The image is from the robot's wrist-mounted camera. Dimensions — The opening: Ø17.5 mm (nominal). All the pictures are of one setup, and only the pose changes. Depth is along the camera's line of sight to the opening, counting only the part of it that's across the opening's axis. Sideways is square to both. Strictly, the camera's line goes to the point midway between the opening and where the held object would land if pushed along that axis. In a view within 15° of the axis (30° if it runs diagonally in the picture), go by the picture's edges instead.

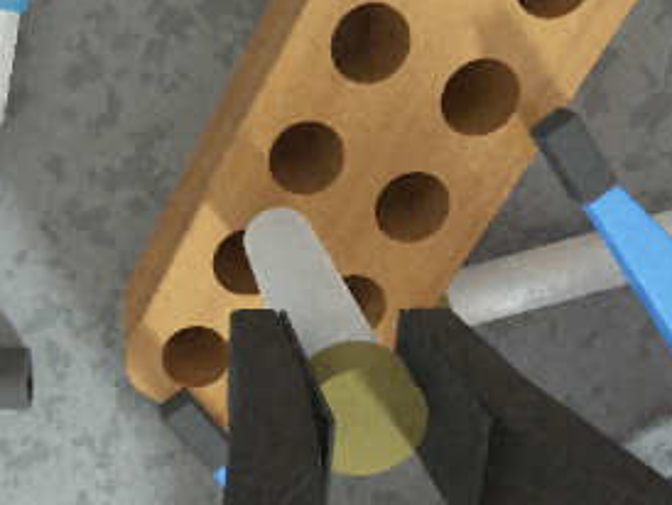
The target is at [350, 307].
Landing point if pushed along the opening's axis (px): [277, 237]

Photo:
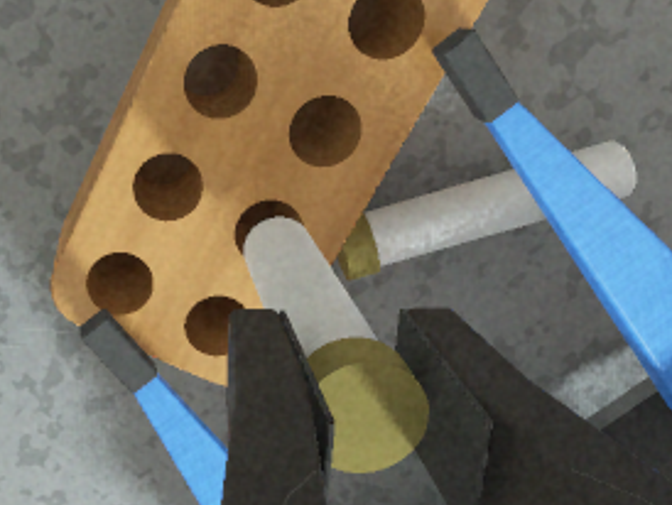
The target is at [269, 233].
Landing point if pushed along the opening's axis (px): [269, 233]

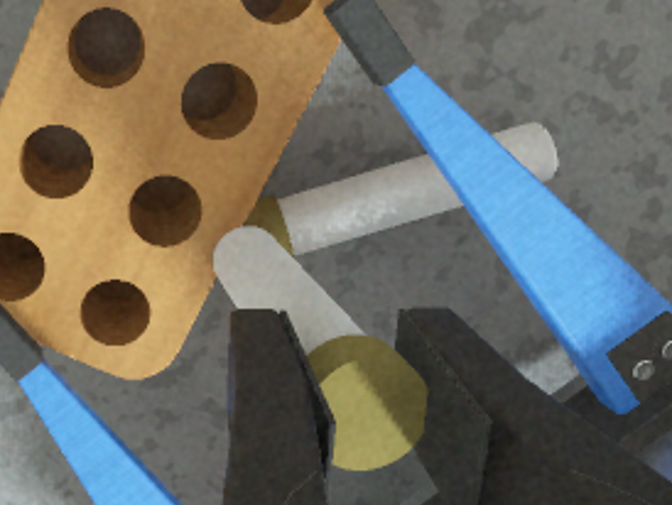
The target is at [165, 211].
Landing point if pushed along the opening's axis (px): [244, 256]

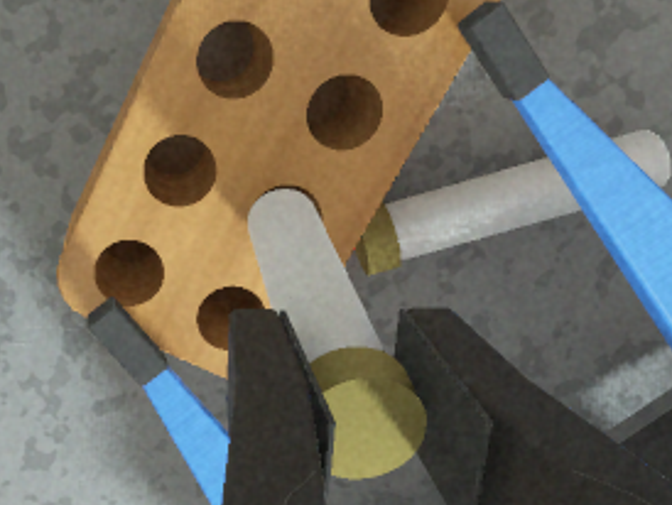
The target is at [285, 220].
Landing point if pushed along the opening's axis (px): [278, 214]

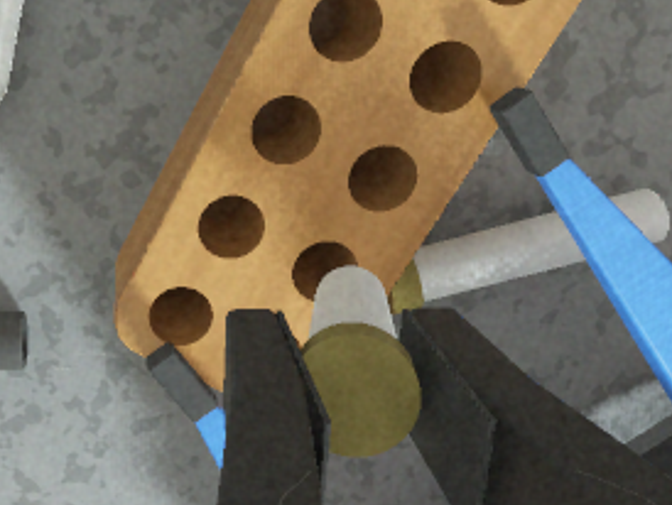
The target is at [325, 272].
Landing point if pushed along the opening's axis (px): [329, 266]

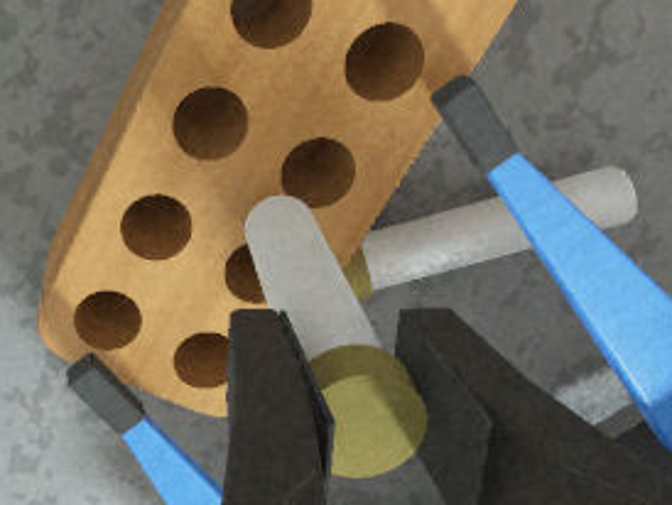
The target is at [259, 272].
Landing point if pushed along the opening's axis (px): [276, 220]

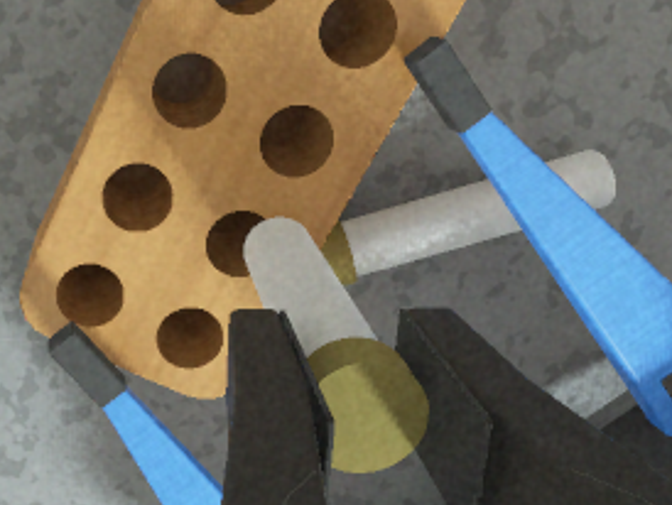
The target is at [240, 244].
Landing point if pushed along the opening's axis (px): [272, 238]
